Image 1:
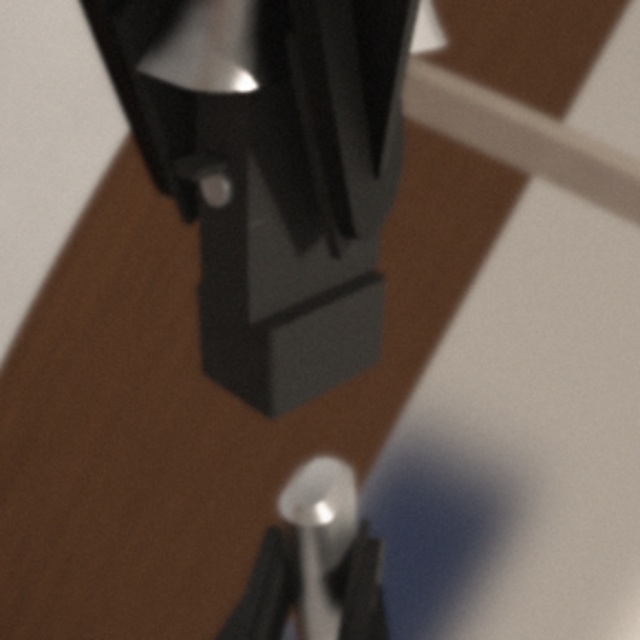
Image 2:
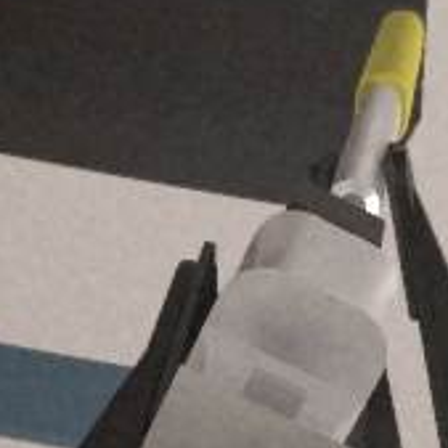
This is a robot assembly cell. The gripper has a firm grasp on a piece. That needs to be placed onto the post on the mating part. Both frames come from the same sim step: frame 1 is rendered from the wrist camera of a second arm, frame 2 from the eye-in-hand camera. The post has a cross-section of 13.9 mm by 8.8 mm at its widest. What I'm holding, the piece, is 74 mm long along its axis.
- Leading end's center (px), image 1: [291, 367]
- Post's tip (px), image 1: [316, 481]
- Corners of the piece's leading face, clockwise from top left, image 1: [197, 373], [308, 320], [383, 362], [272, 423]
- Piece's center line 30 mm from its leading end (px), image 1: [294, 153]
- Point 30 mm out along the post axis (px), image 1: [305, 310]
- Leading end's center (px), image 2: [317, 254]
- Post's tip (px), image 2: [350, 221]
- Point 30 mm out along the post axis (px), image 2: [329, 299]
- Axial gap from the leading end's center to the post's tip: 18.6 mm
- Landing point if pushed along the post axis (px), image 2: [331, 209]
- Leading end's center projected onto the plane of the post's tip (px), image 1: [299, 467]

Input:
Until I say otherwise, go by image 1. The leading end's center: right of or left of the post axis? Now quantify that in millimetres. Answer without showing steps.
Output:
Left, 2.2 mm

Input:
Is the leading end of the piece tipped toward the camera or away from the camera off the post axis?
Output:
Toward

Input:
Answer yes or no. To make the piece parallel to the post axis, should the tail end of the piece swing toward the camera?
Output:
Yes

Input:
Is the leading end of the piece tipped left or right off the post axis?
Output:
Left

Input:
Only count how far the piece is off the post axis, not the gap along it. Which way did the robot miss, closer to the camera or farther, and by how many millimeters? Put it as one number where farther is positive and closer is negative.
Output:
+3.1 mm

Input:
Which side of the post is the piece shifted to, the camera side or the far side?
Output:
The far side, 3.1 mm.

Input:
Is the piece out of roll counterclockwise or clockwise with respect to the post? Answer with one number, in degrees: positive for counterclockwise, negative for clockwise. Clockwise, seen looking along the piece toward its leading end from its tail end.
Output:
-21

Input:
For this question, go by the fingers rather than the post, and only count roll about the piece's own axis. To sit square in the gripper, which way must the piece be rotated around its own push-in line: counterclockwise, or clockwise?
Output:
It must be rotated counterclockwise, by 21 degrees.

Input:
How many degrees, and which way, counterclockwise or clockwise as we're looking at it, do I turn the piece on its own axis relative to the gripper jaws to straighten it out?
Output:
21 degrees counterclockwise
